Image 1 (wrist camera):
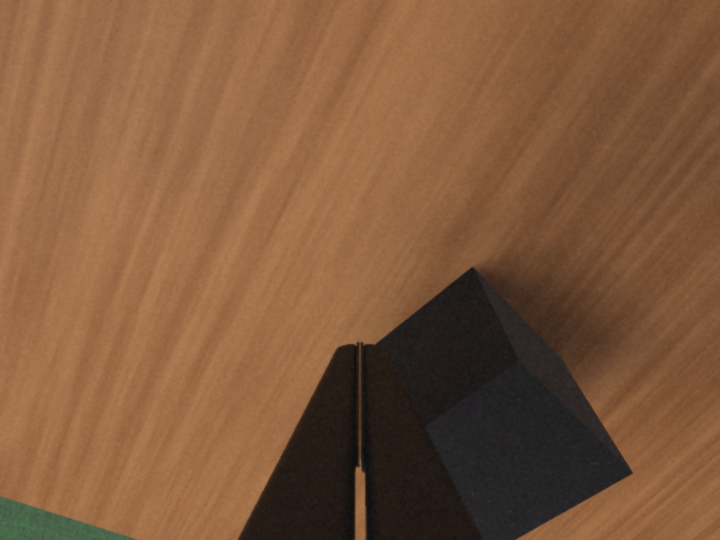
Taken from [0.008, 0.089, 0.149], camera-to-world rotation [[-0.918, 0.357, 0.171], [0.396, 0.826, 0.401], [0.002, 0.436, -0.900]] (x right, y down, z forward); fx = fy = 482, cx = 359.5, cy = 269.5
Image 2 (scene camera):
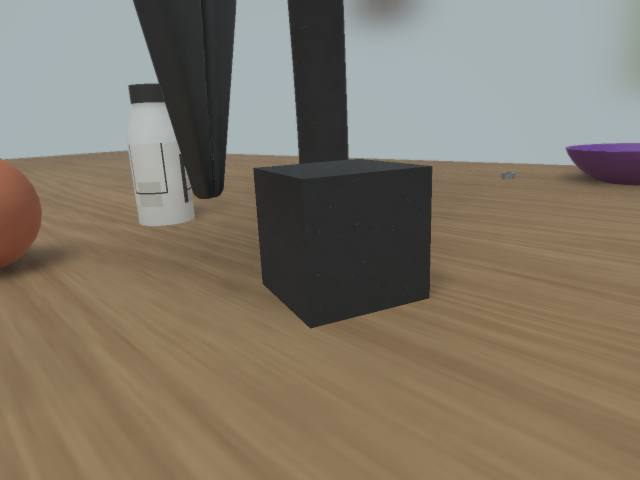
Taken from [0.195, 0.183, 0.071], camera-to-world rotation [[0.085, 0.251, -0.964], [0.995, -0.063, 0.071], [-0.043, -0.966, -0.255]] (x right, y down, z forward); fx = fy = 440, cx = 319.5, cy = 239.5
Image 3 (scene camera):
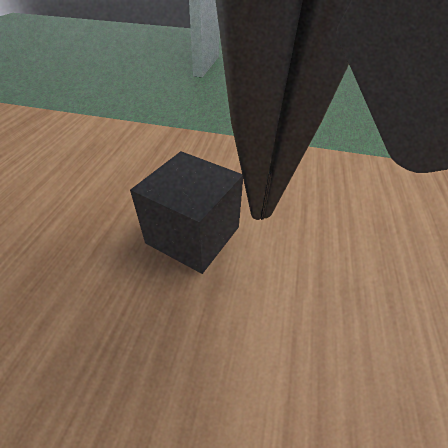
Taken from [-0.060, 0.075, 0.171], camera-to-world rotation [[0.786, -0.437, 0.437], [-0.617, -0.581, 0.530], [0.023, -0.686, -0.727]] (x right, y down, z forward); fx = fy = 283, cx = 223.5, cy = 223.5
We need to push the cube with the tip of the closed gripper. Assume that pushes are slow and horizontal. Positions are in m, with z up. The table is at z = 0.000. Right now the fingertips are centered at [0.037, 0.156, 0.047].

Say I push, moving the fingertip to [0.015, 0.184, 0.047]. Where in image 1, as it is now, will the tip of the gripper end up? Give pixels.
[472, 404]

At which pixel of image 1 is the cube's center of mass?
[476, 405]

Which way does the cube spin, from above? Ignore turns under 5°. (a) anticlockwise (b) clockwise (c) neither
b

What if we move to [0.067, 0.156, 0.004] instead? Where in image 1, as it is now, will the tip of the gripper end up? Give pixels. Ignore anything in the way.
[280, 306]
